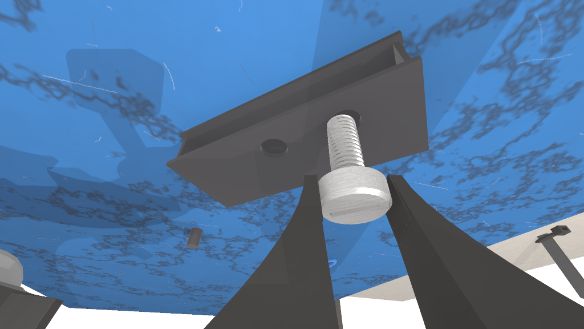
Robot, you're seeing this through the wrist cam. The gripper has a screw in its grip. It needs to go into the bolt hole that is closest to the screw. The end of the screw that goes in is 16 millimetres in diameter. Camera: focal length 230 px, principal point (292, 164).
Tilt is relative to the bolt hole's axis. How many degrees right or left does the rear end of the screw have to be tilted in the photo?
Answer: 2° right.
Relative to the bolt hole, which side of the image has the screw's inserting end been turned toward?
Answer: Right
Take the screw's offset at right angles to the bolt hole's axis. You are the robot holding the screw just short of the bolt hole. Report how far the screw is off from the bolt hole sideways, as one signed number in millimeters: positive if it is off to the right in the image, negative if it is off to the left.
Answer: -2.8 mm
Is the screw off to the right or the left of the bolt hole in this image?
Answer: The left
